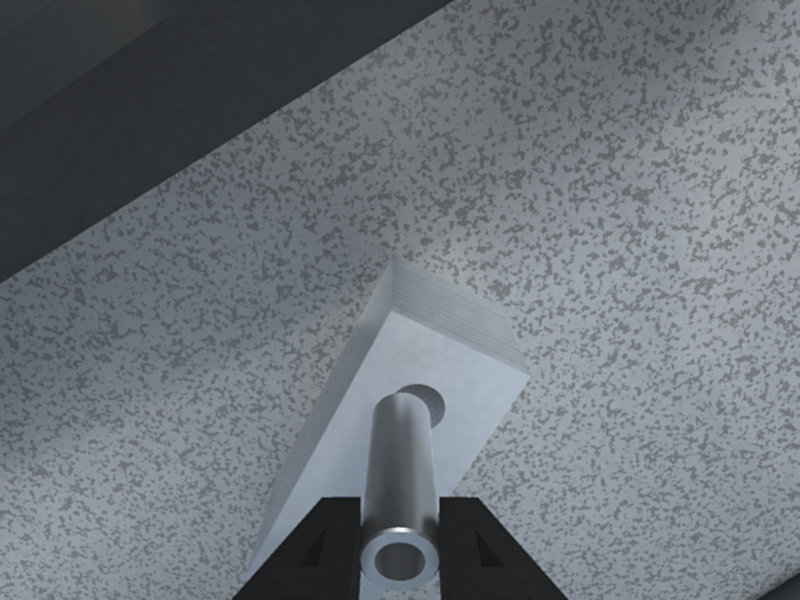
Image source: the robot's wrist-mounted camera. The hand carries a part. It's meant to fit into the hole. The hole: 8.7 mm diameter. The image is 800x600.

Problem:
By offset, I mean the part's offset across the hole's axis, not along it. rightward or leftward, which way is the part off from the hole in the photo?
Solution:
leftward
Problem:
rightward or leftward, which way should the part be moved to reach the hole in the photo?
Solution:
rightward
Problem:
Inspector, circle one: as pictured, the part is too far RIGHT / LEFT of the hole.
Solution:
Left
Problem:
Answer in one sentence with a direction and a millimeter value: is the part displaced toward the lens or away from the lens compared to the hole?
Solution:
It is displaced 3.6 mm toward the lens.
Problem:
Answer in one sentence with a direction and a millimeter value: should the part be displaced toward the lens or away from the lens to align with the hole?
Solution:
It should be displaced 3.6 mm away from the lens.
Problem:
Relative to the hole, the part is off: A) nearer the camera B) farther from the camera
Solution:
A
